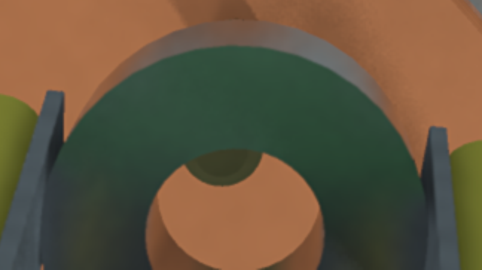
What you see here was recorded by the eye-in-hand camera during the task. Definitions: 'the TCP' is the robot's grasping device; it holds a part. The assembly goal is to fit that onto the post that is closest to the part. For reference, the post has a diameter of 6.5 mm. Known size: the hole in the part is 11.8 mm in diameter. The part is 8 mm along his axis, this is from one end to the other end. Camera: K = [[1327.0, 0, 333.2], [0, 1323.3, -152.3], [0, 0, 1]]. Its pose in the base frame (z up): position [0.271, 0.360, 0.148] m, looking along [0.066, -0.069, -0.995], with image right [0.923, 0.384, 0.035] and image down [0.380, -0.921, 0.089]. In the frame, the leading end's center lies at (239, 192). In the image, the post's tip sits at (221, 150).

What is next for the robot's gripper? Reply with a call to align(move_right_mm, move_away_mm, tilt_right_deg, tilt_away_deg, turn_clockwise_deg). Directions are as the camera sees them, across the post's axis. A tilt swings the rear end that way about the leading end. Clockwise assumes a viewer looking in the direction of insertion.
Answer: align(-1.8, -0.9, 0, 0, 0)

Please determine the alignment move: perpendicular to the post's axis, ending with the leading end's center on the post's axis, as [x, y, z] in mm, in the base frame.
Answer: [-2.0, 0.4, 0.0]

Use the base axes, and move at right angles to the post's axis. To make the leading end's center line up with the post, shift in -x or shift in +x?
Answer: -x

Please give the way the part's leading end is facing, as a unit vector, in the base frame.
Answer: [0.00, 0.00, -1.00]

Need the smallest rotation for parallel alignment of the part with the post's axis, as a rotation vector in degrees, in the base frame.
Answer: [0, 0, 0]

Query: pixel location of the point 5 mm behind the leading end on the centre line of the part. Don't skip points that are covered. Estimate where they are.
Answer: (236, 217)

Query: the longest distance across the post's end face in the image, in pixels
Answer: 54 px

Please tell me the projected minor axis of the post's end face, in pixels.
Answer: 52 px

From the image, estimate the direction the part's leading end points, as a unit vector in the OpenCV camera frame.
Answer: [-0.03, -0.09, 1.00]

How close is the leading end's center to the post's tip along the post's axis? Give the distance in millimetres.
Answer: 6.2 mm

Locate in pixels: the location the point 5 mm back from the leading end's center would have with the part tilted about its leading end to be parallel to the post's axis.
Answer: (236, 218)

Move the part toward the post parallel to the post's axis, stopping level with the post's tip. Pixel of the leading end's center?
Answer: (242, 164)
